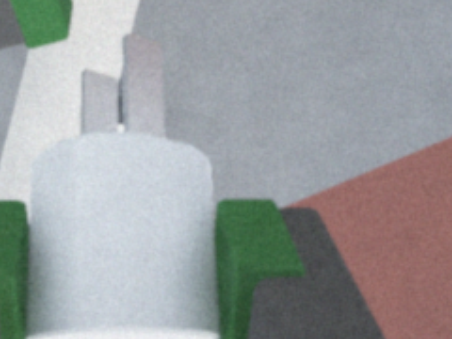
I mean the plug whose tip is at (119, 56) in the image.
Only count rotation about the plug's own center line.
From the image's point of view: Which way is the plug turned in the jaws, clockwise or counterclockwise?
Clockwise

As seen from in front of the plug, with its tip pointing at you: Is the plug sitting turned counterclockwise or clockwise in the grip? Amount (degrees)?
Counterclockwise, 31.2 degrees
